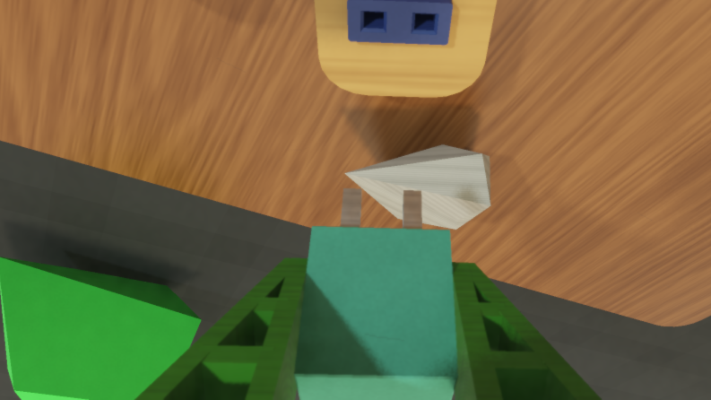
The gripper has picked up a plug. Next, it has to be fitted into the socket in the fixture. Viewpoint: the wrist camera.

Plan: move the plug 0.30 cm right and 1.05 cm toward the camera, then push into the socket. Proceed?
Yes. It's already straight, so go ahead.
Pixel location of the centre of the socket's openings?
[399, 23]
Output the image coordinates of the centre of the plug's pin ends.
[382, 194]
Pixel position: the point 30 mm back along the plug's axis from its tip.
[377, 335]
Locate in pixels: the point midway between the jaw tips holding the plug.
[379, 283]
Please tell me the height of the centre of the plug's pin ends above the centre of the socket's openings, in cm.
4.23 cm
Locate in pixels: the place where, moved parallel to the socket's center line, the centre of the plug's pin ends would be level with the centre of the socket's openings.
[386, 57]
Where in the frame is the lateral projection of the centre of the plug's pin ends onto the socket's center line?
[398, 161]
